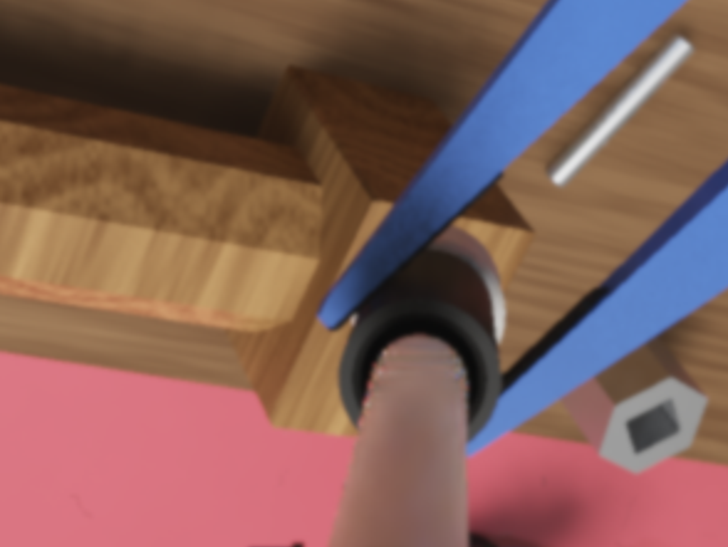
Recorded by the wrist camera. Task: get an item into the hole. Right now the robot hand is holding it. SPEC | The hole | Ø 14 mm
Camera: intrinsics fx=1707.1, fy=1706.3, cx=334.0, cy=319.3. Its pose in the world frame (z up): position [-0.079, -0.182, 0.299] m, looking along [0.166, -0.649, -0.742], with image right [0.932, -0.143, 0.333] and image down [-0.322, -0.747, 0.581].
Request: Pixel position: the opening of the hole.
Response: [419, 379]
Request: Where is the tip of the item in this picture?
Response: [419, 379]
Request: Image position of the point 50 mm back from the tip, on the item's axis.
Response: [405, 494]
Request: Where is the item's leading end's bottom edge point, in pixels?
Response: [419, 420]
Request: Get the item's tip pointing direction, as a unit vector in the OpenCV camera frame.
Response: [0.07, -0.17, 0.98]
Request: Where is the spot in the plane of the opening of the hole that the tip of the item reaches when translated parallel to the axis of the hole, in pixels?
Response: [419, 379]
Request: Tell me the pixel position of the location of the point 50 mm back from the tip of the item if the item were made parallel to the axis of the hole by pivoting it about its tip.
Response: [405, 494]
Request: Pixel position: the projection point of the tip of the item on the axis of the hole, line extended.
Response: [419, 379]
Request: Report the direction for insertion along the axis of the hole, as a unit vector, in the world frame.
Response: [0.29, -0.52, -0.80]
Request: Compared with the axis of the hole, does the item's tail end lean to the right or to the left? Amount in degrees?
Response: 0°
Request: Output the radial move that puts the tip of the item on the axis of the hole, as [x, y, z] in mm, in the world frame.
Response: [0.0, 0.0, 0.0]
